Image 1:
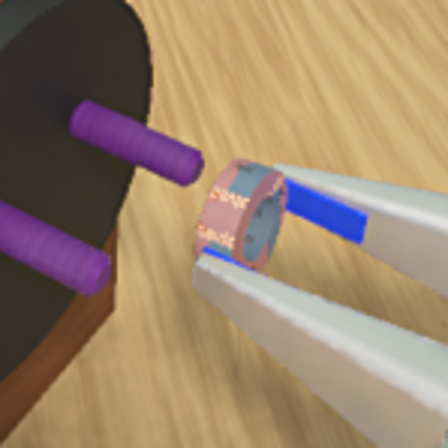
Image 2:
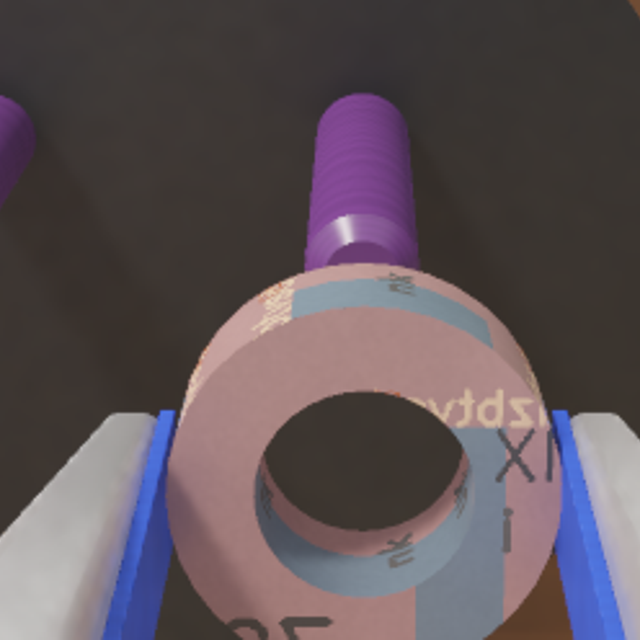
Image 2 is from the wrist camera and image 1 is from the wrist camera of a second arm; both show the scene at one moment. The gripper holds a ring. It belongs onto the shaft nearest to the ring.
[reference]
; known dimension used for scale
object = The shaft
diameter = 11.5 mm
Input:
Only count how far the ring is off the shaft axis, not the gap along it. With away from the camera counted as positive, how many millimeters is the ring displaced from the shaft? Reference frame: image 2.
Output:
12 mm
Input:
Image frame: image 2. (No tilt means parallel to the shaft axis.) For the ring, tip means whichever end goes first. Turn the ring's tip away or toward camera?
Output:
toward
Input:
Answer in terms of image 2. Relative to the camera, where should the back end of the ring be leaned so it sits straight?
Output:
Away from the camera
